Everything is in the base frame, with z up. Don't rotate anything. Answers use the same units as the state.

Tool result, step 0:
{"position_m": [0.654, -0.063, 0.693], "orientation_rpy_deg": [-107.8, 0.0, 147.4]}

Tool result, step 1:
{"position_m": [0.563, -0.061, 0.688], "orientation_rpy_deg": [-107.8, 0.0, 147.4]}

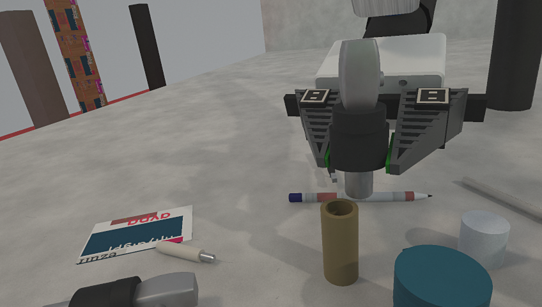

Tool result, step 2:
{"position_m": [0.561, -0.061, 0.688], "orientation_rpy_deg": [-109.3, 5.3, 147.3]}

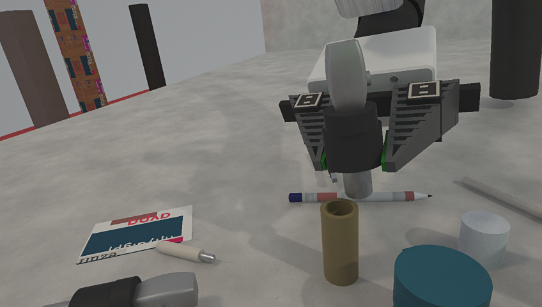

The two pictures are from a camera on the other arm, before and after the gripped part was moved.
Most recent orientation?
[-109.3, 5.3, 147.3]

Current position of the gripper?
[0.561, -0.061, 0.688]
